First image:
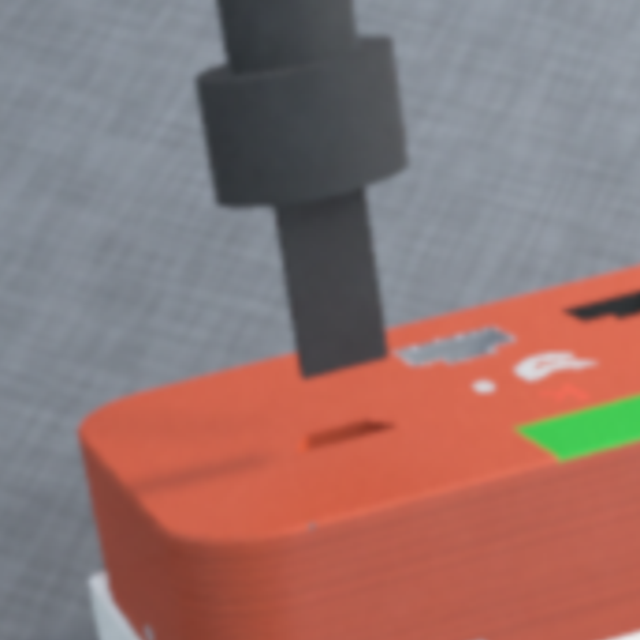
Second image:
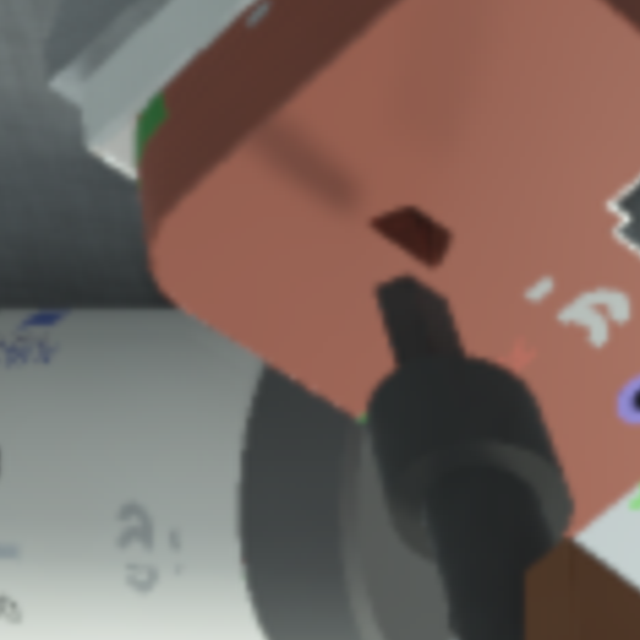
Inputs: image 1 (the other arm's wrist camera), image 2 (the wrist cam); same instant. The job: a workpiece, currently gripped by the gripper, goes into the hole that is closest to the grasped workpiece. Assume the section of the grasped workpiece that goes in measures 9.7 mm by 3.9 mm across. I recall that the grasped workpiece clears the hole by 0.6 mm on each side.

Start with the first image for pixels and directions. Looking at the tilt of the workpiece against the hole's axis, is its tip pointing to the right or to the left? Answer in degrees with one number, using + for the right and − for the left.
0
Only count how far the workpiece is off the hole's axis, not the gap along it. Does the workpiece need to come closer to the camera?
No.
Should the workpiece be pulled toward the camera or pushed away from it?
pushed
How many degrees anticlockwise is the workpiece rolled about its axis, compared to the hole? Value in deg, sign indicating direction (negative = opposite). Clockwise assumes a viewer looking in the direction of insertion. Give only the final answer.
1
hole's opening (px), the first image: (341, 433)
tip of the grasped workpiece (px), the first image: (340, 365)
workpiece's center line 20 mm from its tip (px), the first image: (310, 169)
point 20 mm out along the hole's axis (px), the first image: (312, 245)
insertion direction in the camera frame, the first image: [0.17, 0.90, 0.40]
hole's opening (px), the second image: (416, 233)
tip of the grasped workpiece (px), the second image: (415, 296)
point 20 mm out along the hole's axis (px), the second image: (457, 357)
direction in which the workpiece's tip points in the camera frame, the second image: [-0.22, -0.53, 0.82]
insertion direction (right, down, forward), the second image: [-0.22, -0.53, 0.82]
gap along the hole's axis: 8 mm
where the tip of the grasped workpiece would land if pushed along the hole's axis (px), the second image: (401, 249)
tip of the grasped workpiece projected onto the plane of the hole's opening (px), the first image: (351, 439)
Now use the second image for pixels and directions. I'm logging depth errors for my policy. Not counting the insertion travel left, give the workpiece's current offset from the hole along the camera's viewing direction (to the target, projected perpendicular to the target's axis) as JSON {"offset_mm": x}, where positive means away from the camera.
{"offset_mm": 1}
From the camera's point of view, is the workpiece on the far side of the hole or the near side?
The far side
